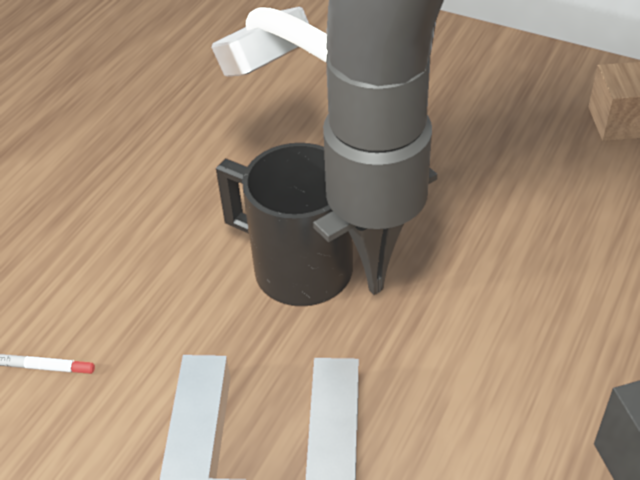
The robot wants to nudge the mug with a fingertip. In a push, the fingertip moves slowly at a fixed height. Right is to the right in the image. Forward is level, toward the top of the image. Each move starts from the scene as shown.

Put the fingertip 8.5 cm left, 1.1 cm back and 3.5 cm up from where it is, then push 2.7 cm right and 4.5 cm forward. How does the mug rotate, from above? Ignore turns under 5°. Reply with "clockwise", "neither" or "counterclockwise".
neither

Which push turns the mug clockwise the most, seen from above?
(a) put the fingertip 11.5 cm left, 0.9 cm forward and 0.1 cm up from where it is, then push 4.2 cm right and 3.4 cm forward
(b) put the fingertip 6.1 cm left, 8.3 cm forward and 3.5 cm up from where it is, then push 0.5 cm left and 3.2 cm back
(a)

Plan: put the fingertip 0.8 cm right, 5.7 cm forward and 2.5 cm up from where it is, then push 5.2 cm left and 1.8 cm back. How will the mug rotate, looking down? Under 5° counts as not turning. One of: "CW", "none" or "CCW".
none
